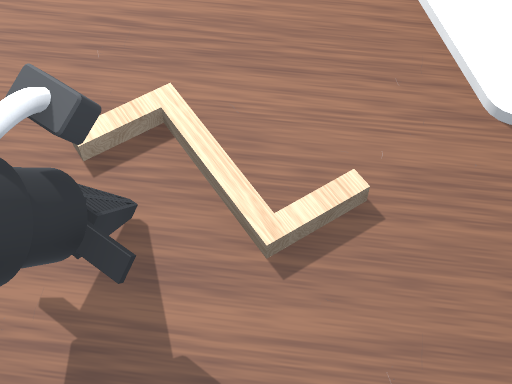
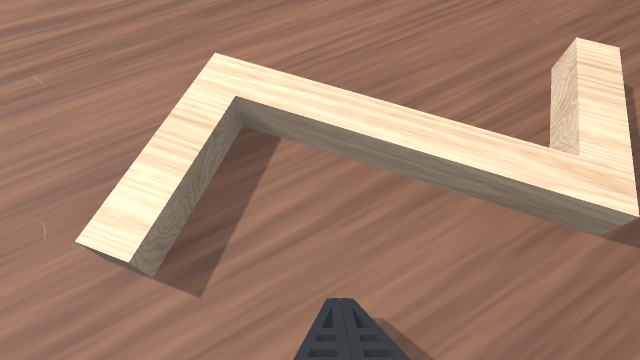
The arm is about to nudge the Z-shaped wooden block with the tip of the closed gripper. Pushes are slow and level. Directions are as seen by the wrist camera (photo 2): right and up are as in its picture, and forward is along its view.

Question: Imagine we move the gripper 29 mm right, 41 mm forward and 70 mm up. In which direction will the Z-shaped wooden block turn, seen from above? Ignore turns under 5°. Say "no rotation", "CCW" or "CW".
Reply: no rotation

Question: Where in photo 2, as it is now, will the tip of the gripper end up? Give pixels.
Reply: [403, 112]

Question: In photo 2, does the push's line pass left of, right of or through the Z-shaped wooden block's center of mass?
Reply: Through it

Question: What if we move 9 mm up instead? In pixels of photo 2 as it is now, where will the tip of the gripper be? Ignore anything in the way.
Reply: [339, 285]

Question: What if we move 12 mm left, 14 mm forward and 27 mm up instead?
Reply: [302, 220]
